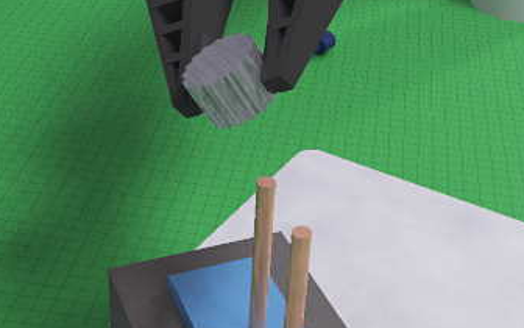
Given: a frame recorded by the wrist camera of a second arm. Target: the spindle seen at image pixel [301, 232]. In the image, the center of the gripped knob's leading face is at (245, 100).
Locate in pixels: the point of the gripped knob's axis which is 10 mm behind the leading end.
(227, 75)

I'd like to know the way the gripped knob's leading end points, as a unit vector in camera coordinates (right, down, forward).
[0.47, 0.70, 0.54]

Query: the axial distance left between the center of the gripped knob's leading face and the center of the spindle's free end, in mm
27

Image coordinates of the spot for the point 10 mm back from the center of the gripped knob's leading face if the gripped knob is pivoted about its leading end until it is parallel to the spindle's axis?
(246, 70)

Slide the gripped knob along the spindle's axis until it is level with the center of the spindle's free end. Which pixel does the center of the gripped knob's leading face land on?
(241, 177)

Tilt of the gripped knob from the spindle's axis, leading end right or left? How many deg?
32 degrees right

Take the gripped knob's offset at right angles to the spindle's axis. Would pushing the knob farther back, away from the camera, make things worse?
Yes

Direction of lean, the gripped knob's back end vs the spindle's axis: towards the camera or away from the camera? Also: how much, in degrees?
6 degrees towards

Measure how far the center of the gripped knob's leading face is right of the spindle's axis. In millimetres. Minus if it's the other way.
-19

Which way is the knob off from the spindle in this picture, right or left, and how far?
Left, 19 mm

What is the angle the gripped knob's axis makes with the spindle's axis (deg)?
32
